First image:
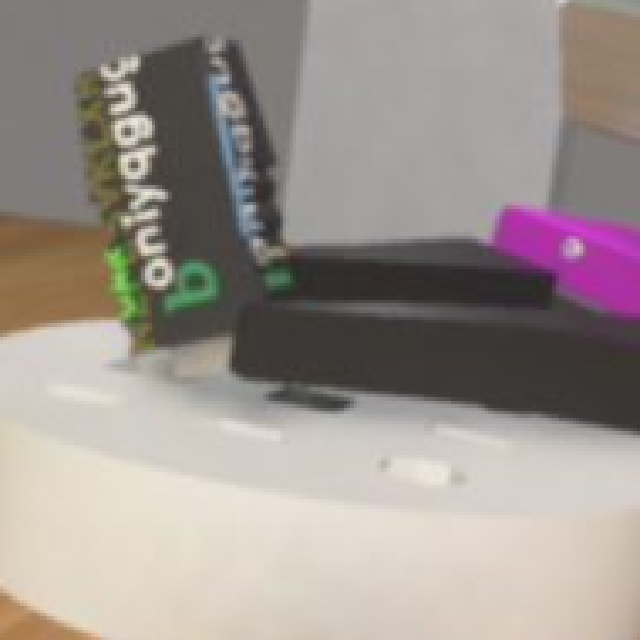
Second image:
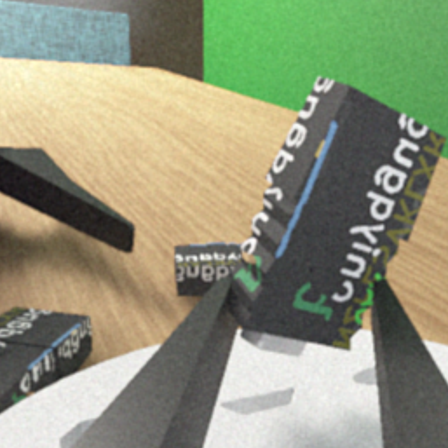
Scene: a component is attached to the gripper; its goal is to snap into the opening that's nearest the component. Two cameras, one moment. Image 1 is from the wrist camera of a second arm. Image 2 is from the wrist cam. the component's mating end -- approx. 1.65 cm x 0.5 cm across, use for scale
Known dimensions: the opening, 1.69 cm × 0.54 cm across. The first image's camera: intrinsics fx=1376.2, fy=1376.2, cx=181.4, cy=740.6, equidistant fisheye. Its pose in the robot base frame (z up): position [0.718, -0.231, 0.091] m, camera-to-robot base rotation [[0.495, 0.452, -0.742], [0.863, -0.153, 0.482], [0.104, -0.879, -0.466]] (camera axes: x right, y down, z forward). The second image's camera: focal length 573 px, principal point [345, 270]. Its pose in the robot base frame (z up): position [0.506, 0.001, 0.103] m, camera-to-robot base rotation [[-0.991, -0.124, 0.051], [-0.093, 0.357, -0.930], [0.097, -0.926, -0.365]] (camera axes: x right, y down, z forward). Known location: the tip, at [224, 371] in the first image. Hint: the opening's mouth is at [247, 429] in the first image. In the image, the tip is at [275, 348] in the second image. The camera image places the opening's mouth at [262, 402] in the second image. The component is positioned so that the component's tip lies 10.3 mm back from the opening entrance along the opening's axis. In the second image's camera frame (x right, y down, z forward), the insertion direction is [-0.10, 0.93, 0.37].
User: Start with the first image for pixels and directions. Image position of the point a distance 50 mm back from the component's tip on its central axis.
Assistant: [162, 86]

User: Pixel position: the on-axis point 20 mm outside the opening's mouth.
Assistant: [261, 317]

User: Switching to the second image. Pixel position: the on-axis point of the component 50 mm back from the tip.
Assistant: [373, 131]

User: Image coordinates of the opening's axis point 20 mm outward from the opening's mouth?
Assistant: [267, 318]

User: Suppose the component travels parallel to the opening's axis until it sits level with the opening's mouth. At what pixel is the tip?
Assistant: [273, 388]

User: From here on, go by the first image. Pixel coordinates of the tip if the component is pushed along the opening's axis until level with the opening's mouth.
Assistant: [217, 429]

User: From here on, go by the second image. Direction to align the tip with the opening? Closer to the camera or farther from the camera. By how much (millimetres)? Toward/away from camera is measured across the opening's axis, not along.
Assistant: Closer, 5.2 mm

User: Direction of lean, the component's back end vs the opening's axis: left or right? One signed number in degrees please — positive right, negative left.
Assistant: 20

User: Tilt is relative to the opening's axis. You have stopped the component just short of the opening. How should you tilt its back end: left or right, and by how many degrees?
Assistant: Left, 20°

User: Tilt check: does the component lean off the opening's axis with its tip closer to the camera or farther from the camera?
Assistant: Closer

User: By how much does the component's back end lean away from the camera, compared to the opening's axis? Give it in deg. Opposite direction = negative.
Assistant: 7
